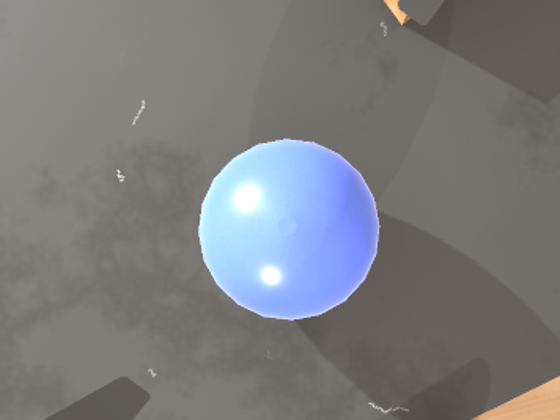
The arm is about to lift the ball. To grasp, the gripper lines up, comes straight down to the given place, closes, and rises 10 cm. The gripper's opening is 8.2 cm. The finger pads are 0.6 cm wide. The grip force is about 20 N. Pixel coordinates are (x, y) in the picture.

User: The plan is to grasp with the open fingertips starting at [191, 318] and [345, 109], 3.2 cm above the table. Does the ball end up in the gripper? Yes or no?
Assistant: Yes
